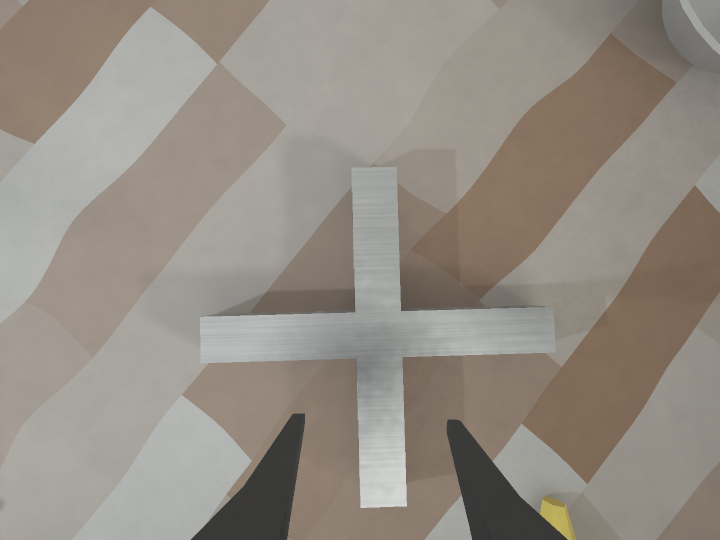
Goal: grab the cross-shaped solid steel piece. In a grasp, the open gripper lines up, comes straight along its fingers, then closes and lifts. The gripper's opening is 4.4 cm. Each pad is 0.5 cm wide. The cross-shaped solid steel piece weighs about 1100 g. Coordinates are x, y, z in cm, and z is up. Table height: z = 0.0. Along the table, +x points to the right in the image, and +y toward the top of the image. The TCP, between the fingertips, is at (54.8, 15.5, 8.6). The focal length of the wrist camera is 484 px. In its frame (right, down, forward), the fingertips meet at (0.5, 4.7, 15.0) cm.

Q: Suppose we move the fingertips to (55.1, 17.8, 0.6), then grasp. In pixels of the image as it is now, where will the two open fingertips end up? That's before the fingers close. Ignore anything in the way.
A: (327, 324) and (419, 328)

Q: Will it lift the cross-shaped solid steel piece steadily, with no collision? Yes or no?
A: No

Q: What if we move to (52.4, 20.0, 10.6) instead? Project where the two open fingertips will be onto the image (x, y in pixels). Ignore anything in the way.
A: (210, 270) and (372, 278)

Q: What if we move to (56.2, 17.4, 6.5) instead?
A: (348, 347) and (472, 352)
